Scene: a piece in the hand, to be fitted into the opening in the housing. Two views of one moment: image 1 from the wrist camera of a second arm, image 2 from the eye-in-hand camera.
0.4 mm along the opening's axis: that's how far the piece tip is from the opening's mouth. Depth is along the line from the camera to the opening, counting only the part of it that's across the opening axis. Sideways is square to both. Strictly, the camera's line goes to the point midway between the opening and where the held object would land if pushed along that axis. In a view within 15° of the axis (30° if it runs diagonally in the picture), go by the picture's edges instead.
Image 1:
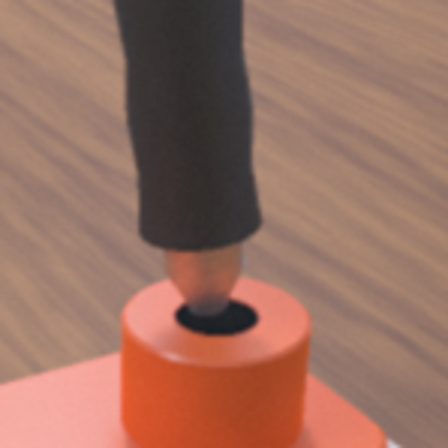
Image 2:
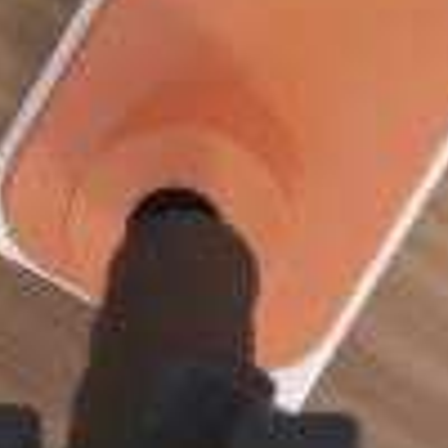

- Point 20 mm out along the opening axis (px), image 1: (225, 133)
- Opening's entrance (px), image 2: (175, 235)
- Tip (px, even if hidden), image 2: (189, 243)
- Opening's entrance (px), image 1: (216, 316)
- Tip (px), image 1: (208, 308)
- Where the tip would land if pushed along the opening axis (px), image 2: (190, 241)
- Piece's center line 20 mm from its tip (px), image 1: (190, 123)

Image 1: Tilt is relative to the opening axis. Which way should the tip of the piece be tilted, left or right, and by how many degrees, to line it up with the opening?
Left, 7 degrees

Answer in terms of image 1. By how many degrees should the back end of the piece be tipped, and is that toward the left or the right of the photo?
7°, toward the right.
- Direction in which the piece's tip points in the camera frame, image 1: [0.11, 0.87, 0.49]

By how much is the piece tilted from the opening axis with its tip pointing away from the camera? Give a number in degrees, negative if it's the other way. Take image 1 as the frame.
-1

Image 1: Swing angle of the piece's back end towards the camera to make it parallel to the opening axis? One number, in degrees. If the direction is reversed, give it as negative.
1
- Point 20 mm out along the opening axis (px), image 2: (124, 340)
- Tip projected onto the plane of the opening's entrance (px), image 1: (208, 311)
